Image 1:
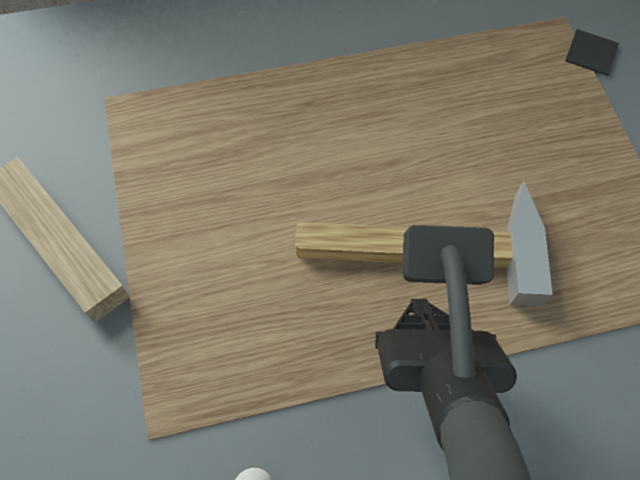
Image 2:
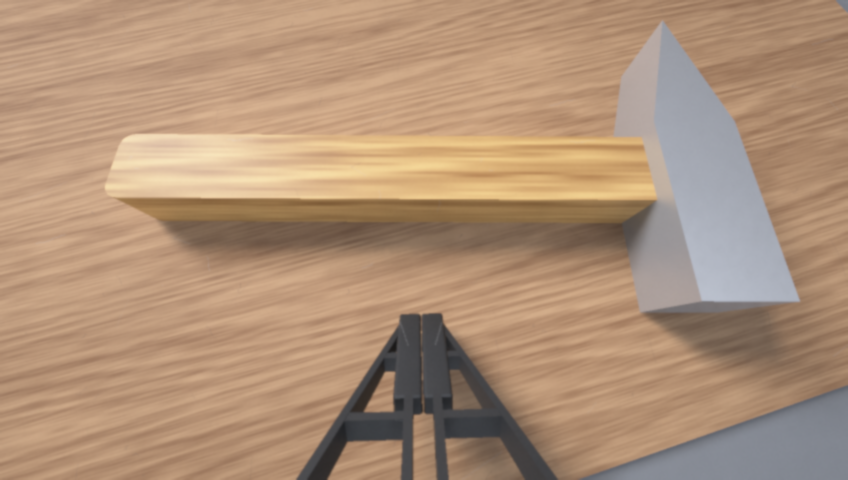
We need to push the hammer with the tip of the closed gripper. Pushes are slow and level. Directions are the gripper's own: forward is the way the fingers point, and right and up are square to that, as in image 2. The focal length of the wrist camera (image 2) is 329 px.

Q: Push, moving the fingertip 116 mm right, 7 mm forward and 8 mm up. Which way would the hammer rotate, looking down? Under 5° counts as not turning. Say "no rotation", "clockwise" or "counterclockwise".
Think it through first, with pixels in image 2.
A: The push goes from (421, 320) to (719, 284).
In image 2, it goes mostly right.
The center of mass is at (646, 186). Projected to the push's height, it's at (635, 194).
The push's line passes below the center of mass.
Pushing right, below the center of mass, turns it counterclockwise.
Answer: counterclockwise
